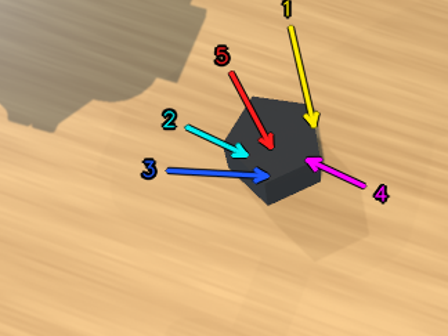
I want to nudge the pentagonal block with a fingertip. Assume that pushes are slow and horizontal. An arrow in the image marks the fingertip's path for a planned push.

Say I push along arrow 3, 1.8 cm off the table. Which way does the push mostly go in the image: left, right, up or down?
right

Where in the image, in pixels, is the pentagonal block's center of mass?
(275, 149)

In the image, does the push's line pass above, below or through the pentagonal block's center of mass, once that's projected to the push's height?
Below it

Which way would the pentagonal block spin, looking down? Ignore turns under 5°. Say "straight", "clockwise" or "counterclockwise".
counterclockwise
